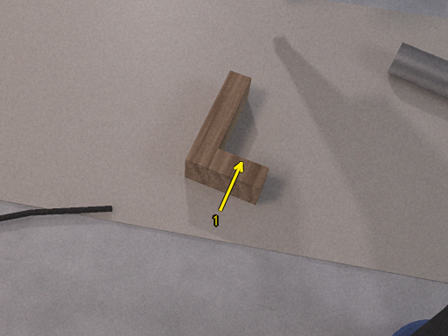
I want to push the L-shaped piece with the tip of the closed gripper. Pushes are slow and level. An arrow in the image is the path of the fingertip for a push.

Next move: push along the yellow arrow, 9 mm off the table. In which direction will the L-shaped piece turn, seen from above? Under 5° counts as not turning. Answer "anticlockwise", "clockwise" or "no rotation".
anticlockwise
